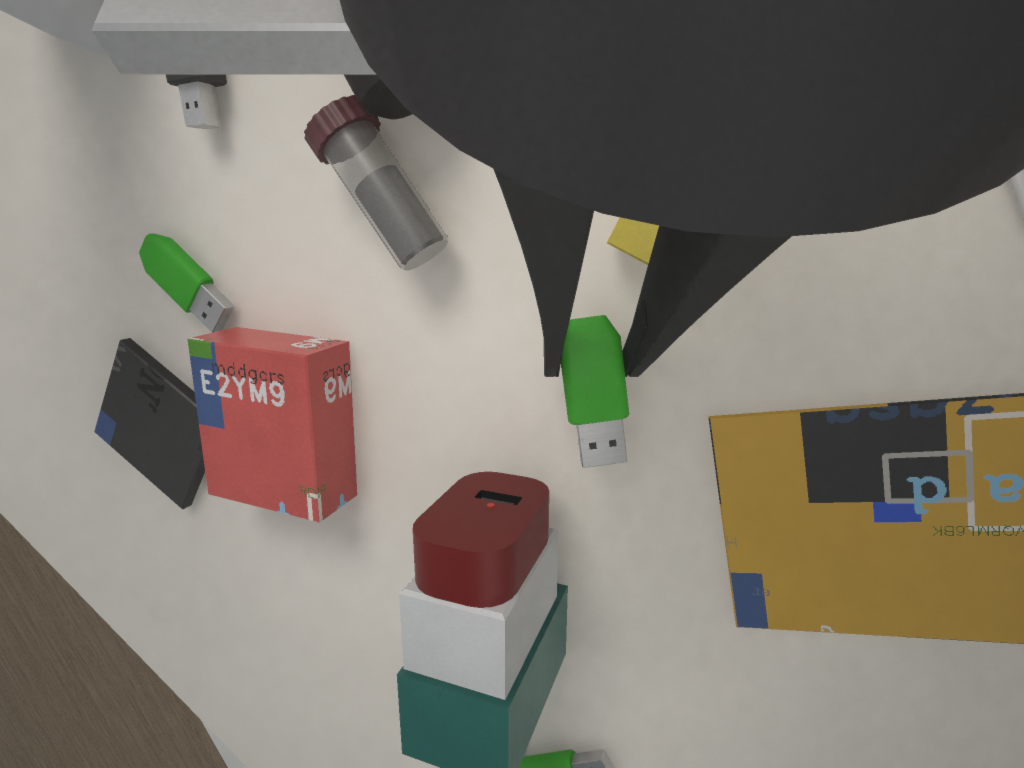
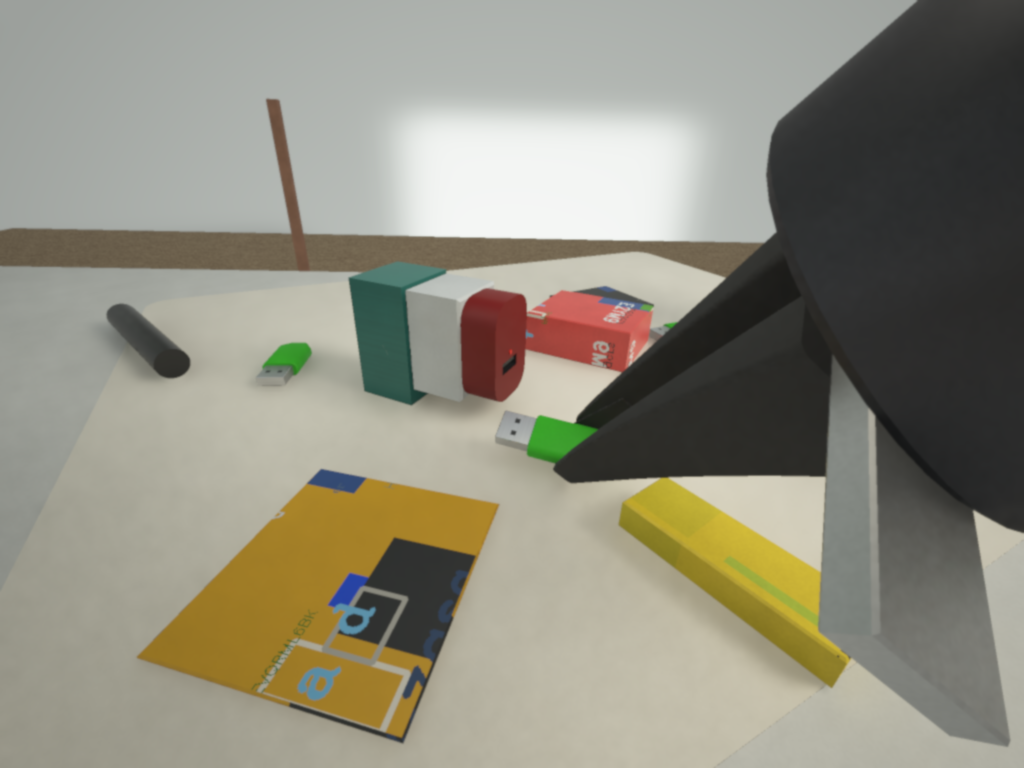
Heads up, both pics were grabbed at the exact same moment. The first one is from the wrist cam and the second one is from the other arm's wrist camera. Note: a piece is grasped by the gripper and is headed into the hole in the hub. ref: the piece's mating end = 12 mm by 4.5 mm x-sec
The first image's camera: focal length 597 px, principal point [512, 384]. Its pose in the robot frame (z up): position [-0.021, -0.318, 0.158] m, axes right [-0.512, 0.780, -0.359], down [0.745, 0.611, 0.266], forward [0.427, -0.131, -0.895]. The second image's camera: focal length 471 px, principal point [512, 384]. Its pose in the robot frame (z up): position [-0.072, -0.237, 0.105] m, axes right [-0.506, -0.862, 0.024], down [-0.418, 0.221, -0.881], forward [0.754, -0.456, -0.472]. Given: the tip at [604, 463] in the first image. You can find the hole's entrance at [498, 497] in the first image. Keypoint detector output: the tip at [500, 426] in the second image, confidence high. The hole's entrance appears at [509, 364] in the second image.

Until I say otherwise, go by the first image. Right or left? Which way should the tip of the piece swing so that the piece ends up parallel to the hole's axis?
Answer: left

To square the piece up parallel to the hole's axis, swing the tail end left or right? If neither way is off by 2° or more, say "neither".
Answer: right

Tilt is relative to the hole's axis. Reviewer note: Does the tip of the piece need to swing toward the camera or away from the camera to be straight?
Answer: The tip needs to swing 8° away from the camera.

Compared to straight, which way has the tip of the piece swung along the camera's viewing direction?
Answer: Toward the camera

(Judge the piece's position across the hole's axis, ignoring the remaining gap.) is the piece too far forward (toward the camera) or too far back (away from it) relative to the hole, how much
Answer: too far back, 3 mm

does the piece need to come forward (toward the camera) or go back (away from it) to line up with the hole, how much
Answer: forward, 3 mm

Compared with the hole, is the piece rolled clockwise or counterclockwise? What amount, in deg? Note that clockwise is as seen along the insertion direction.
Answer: counterclockwise, 21°
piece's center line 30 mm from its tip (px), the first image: [590, 352]
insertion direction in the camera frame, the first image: [0.00, 0.96, 0.28]
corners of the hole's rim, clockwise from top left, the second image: [502, 364], [516, 352], [516, 363], [502, 376]
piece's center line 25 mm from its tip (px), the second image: [568, 444]
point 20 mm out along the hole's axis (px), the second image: [556, 375]
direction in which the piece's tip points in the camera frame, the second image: [-0.96, -0.23, 0.18]
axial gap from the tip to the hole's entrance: 9 mm
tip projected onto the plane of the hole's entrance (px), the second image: [477, 419]
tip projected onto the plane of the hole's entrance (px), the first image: [602, 495]
